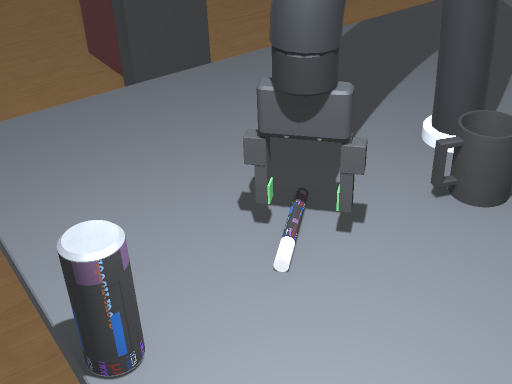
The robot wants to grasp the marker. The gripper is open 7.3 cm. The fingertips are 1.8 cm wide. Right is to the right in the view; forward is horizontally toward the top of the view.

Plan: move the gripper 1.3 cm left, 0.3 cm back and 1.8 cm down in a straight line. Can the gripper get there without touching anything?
Yes.
